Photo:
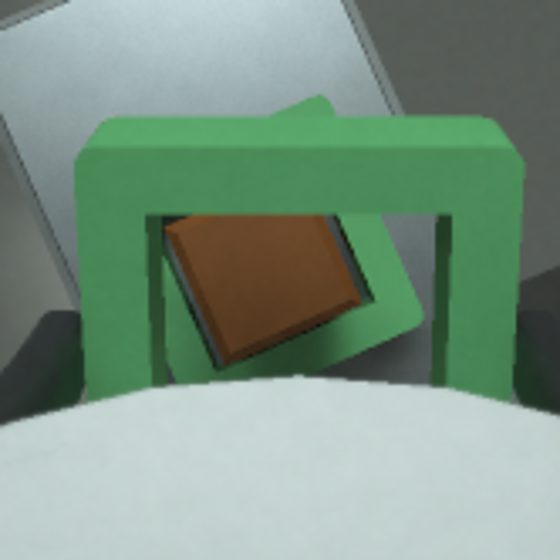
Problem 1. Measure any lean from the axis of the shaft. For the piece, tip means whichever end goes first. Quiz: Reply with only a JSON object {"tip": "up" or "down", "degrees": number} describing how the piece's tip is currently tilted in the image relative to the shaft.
{"tip": "up", "degrees": 18}

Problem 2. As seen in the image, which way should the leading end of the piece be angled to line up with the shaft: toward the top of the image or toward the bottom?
bottom

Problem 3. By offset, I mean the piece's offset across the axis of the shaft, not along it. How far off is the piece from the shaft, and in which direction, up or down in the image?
3.9 mm down

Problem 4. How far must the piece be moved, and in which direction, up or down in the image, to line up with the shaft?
3.9 mm up

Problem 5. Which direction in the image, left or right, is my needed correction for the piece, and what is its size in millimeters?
Left, 4.2 mm

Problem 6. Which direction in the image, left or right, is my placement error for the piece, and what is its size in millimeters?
Right, 4.2 mm

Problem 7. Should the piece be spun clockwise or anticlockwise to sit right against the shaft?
anticlockwise

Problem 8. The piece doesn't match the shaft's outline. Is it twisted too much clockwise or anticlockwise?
clockwise
